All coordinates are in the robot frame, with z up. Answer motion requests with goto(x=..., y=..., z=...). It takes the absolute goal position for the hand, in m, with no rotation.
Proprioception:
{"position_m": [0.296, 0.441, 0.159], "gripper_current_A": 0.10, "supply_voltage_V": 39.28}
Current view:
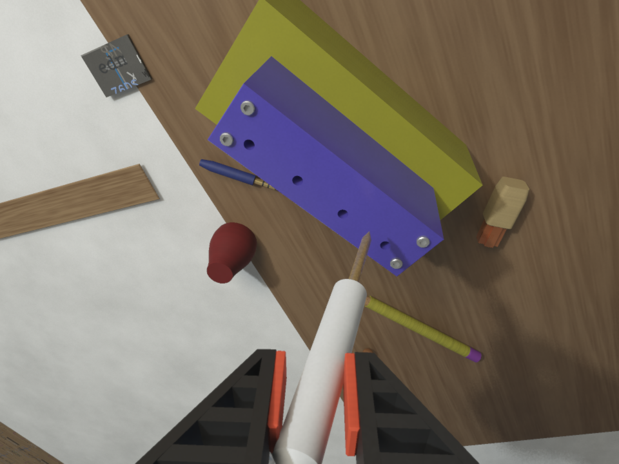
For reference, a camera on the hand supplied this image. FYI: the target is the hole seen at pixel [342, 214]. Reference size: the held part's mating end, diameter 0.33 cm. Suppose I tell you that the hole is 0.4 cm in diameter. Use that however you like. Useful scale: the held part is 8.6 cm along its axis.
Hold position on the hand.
goto(x=0.296, y=0.441, z=0.159)
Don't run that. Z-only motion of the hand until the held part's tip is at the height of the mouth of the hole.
goto(x=0.296, y=0.441, z=0.148)
